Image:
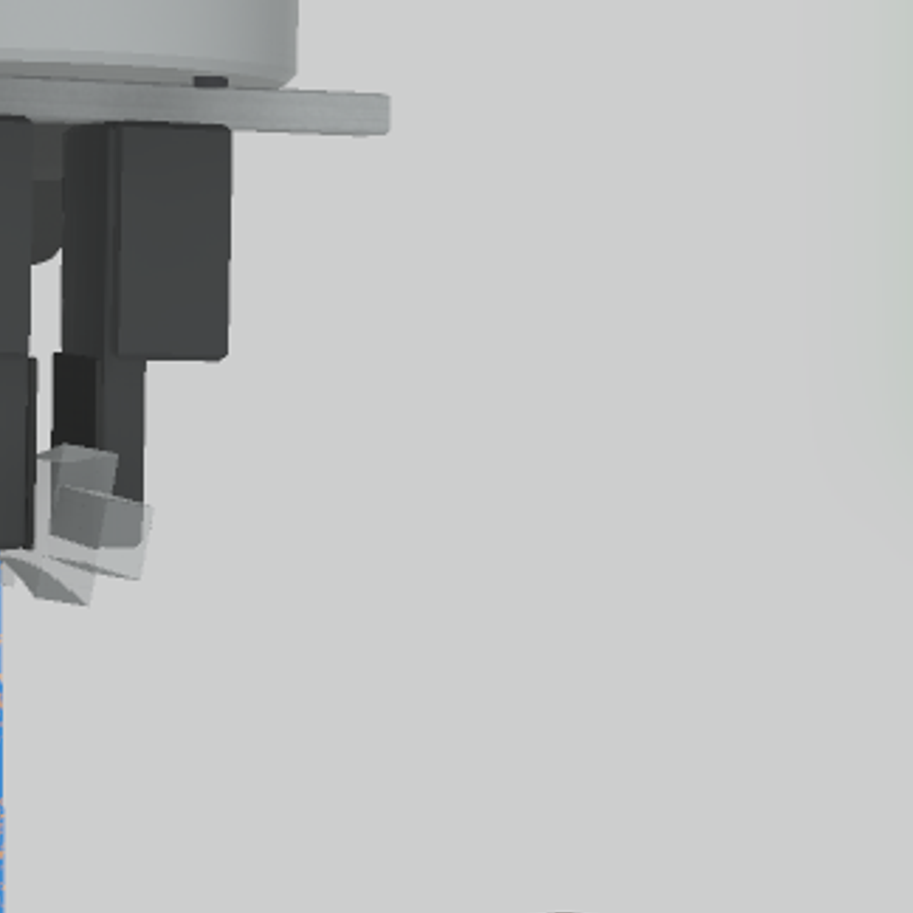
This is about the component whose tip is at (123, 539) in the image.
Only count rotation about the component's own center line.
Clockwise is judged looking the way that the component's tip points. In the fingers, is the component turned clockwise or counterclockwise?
Counterclockwise

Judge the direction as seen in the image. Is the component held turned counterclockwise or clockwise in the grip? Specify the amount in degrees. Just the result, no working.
Clockwise, 10°
